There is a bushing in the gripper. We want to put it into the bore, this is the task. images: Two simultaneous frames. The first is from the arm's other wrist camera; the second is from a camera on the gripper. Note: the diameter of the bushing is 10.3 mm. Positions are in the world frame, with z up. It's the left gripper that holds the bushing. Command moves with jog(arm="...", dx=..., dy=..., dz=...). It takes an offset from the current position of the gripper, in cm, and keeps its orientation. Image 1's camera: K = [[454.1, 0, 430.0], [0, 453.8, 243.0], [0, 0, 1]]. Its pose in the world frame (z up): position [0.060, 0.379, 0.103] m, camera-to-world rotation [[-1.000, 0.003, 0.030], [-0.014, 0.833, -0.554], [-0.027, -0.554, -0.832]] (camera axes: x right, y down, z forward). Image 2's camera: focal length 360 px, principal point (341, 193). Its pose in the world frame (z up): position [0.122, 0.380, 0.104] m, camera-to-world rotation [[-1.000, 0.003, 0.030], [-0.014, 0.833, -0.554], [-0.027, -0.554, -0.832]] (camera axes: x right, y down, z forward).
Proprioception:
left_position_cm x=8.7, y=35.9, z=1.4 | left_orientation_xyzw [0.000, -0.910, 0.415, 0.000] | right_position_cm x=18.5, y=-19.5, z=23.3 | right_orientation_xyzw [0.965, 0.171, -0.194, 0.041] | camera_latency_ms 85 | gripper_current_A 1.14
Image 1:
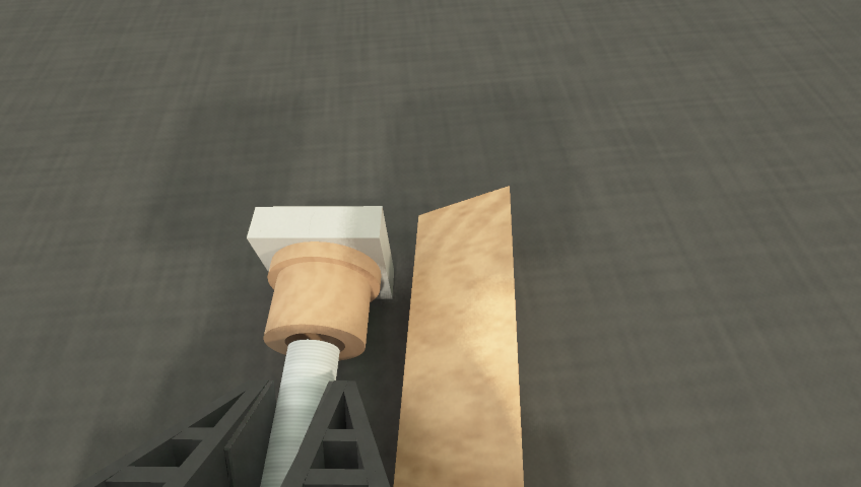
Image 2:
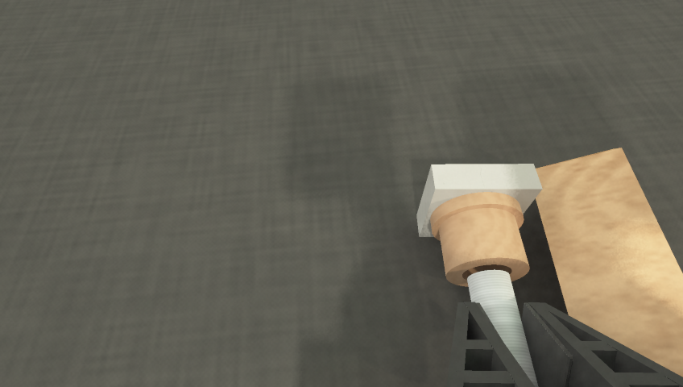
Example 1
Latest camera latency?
85 ms
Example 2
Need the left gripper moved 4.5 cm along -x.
jog(arm="left", dx=-4.5, dy=0.0, dz=0.0)
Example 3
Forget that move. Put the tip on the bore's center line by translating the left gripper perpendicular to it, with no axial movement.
jog(arm="left", dx=0.0, dy=0.0, dz=0.0)
